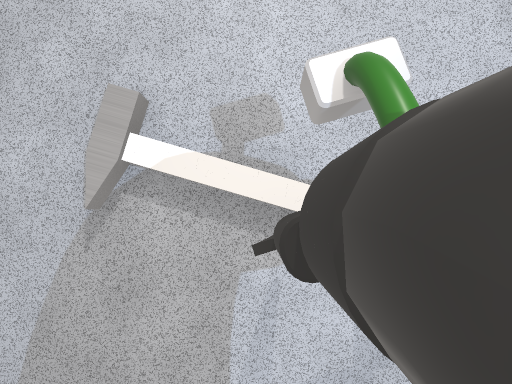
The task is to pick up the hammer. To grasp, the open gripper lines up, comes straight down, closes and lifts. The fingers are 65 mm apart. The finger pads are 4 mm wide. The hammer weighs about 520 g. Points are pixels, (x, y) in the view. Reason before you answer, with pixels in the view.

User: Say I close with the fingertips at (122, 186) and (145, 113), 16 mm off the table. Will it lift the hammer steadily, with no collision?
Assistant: Way in: clear.
The fingers overlap it by 4 mm from their tips.
Width at the pads: 23 mm
Once gripped, the pads press on it head-on.
Weight: about 520 g
Center of mass: (135, 145), 3 mm horizontally from the middle of where it's gripped
The pads can hold that.
Answer: Yes
